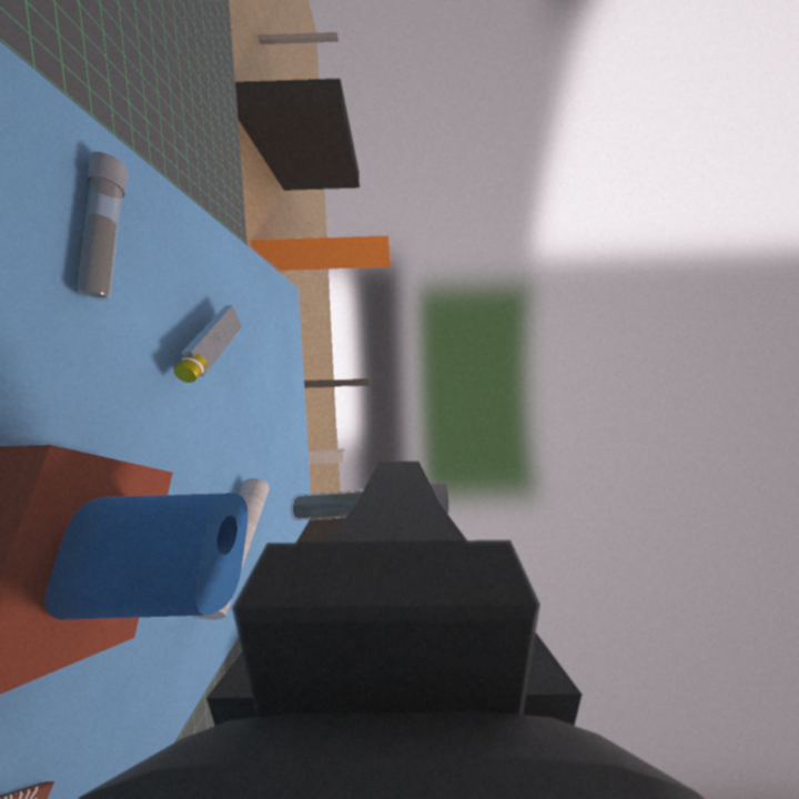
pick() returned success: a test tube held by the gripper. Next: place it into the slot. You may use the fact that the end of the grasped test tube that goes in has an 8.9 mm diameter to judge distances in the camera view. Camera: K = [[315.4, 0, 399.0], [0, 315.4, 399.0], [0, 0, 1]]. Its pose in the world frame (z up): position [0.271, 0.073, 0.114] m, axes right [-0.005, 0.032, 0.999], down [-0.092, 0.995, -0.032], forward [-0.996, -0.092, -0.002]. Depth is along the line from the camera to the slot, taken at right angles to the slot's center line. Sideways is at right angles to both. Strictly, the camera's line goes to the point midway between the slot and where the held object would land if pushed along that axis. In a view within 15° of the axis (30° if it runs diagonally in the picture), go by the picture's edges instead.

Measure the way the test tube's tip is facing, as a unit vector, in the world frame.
[0.00, 0.03, -1.00]

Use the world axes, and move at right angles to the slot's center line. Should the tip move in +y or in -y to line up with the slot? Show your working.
Move down in the image ≈ 7.7 mm, along [0.26, 0.97, 0.00]
Move away from the camera ≈ -15.7 mm, along [-0.97, 0.26, 0.00]
y: 7.7 × 0.97 + -15.7 × 0.26 = 3.4 mm
Final answer: +y

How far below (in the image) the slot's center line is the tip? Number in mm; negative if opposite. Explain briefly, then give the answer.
Tip at (294, 507), slot at (227, 534)
Gap along the axis ≈ 13.9 mm
Pushed straight in, it lands at (254, 508)
Its miss has a component of 25.4 px up in the image
Scale that way ≈ 3.32 px/mm
Offset = 25.4 / 3.32 = 7.7 mm
Final answer: -7.7

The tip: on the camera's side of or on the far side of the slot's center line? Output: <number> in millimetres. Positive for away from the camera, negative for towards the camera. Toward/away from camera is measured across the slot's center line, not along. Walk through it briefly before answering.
Tip at (294, 507), slot at (227, 534)
Gap along the axis ≈ 13.9 mm
Pushed straight in, it lands at (254, 508)
Its miss has a component of 23.3 px away from the camera
Scale that way ≈ 1.48 px/mm
Offset = 23.3 / 1.48 = 15.7 mm
Final answer: 15.7

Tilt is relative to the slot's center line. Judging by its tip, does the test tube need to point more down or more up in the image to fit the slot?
up

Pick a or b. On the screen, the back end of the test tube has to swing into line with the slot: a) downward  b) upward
a

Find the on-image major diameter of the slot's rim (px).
41 px

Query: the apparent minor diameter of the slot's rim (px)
19 px

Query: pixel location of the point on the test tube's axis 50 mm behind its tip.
(435, 498)

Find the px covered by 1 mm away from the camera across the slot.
1.8

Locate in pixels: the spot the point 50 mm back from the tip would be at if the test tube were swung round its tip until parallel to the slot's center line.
(435, 503)

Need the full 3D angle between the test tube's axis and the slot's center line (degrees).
2°
